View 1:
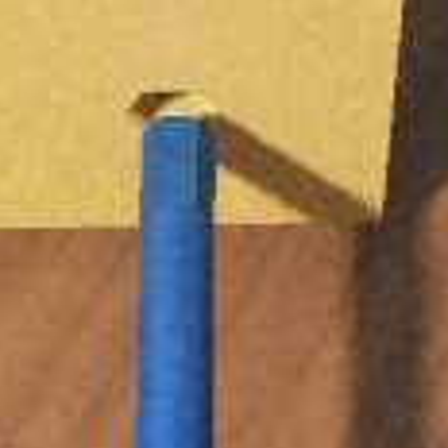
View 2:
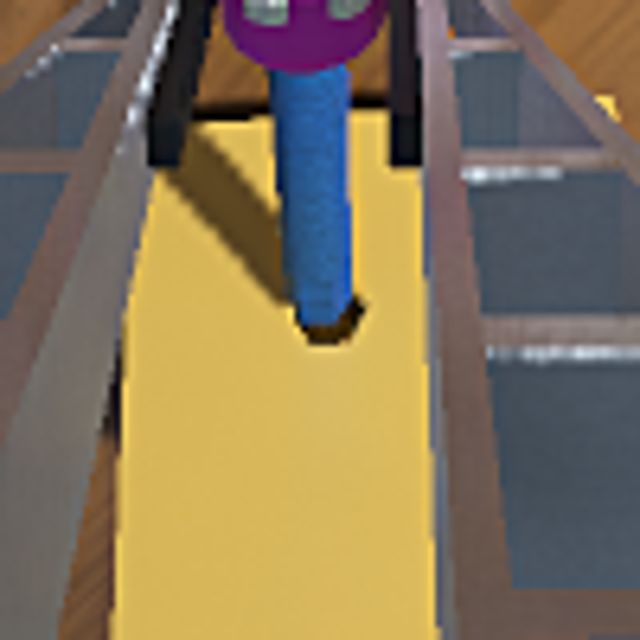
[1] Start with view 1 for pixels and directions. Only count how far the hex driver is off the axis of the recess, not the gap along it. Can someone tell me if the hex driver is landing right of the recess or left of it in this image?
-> It's landing right of it.
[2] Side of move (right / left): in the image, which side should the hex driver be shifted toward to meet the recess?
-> Left
